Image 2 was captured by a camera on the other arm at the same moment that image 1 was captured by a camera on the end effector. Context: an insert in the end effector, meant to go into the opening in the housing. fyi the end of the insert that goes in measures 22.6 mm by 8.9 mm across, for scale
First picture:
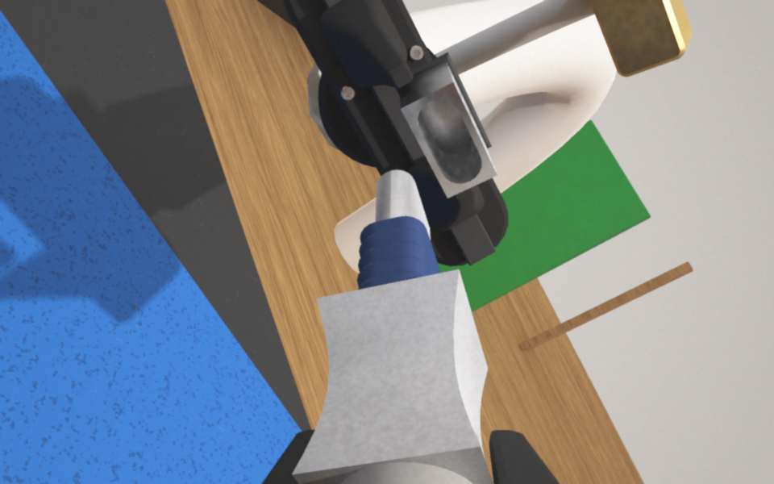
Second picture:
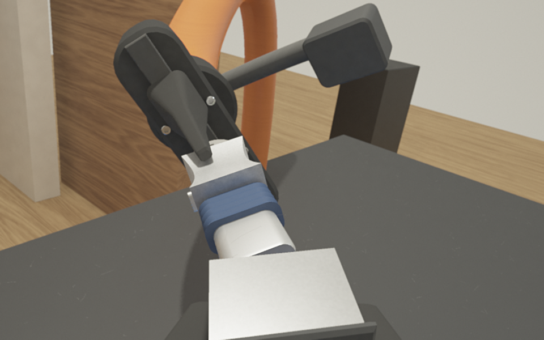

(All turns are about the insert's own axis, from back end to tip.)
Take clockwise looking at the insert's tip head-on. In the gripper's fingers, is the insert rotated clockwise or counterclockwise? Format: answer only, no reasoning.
clockwise
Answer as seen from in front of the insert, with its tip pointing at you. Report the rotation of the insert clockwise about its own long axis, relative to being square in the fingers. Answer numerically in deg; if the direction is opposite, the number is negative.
16
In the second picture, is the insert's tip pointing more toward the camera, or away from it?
toward
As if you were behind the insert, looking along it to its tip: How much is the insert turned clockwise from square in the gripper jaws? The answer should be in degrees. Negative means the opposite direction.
-16
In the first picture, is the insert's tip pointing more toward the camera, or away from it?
away
